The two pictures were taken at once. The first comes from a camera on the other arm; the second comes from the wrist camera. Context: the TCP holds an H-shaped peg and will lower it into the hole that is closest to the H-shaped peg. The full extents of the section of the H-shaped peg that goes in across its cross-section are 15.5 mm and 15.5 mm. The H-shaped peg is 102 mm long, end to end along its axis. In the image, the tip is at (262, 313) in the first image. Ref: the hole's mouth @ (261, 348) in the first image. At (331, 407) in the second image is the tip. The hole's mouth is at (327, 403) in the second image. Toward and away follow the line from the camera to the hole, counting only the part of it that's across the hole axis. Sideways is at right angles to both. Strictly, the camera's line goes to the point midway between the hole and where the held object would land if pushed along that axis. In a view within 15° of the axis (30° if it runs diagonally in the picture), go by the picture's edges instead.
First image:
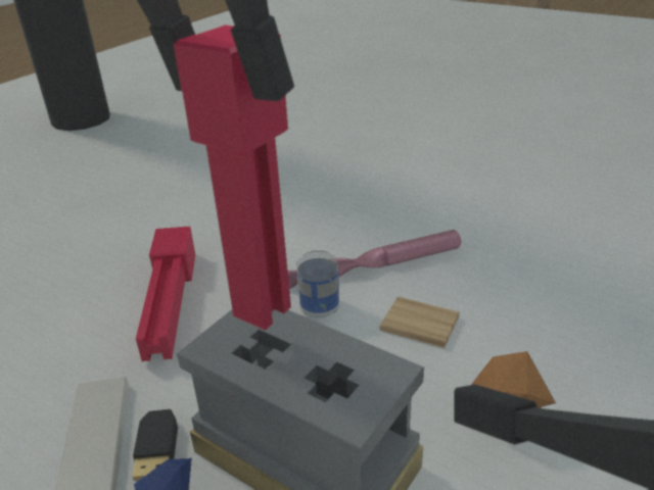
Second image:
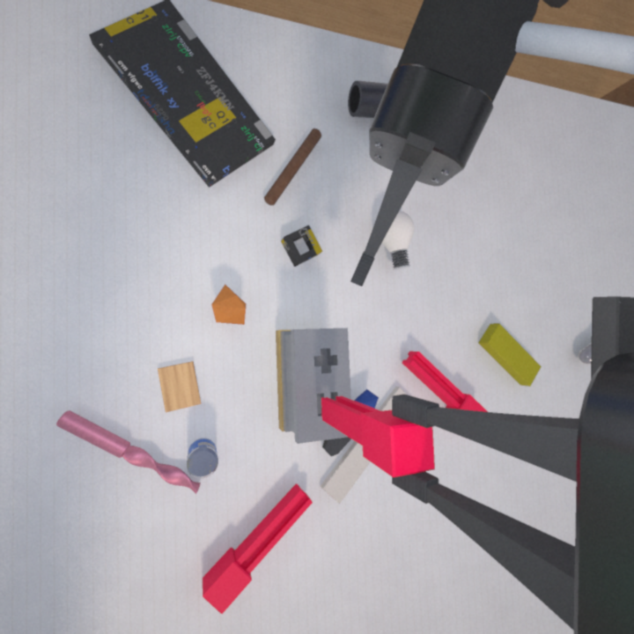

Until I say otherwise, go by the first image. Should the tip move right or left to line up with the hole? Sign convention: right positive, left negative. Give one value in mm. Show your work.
Tip at (262, 313), hole at (261, 348)
Gap along the axis ≈ 15.4 mm
Pushed straight in, it lands at (266, 344)
Its miss has a component of 5.2 px right
Scale that way ≈ 2.61 px/mm
Offset = 5.2 / 2.61 = 2.0 mm
Final answer: -2.0

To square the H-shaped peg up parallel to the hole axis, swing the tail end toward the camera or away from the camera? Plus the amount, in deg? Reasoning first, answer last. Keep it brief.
Tip at (262, 313)
50 mm back along its center line: (247, 195)
If it were straight, that would be at (248, 195)
The difference has a component of 0.5 px away from the camera
At about 1.43 px/mm, that's 0.5 / 1.43 = 0.3 mm
Its tail end leans asin(0.3 / 50) = 0° that way
Final answer: 0°

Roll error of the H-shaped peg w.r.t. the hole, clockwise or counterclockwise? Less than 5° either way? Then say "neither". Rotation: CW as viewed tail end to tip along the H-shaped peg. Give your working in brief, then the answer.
Across its tip, its midline runs from (248, 307) to (277, 319)
Matched to the hole, that would run from (248, 307) to (277, 319)
So it's rolled about 0°
Final answer: neither

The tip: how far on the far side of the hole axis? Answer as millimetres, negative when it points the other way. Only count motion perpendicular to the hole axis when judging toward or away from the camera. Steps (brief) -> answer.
The first image: tip at (262, 313), hole at (261, 348)
The second image: tip at (331, 407), hole at (327, 403)
Let g be the gap along the axis, d the offset away from the first image's camera, and s the offset to the right in the first image
s ≈ 2.0 mm
In the first image it looks 12.7 mm out along the axis: 0.74 g + 0.67 d = 12.7
In the second image it looks 1.3 mm across the axis (down is positive): 0.95 d - 0.31 s = 1.3
Solving: g = 15.3 mm, d = 2.0 mm
Final answer: +2.0
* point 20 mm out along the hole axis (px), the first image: (256, 307)
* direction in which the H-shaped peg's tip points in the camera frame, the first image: [0.05, 0.84, 0.54]
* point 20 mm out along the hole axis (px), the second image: (337, 408)
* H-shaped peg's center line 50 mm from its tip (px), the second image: (362, 423)
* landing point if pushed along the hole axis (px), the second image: (324, 404)

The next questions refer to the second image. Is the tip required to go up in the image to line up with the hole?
yes

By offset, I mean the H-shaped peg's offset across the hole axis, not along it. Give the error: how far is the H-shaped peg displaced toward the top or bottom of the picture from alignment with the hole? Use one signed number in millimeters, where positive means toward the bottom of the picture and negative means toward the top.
+1.3 mm

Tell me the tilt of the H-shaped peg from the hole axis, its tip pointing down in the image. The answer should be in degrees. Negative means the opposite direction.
0
